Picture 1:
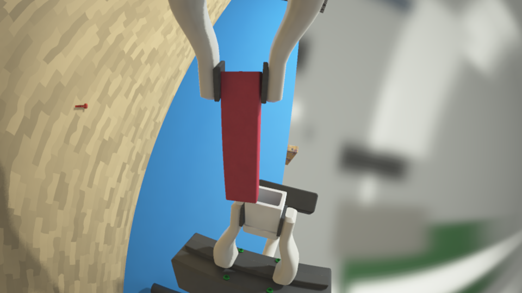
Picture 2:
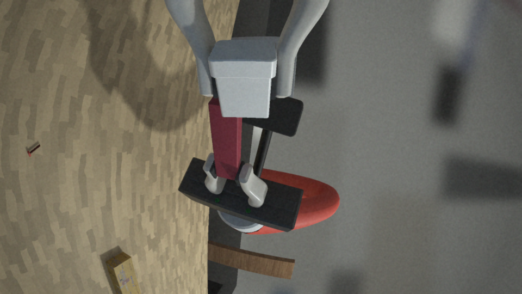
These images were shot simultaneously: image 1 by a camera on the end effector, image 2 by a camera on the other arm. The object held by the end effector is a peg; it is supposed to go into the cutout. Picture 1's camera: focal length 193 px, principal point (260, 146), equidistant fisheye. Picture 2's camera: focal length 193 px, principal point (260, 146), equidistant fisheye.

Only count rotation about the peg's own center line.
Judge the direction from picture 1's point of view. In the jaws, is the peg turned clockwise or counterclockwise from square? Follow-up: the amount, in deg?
clockwise, 7°

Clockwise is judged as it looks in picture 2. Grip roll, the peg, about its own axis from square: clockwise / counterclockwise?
counterclockwise

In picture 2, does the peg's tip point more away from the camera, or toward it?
toward
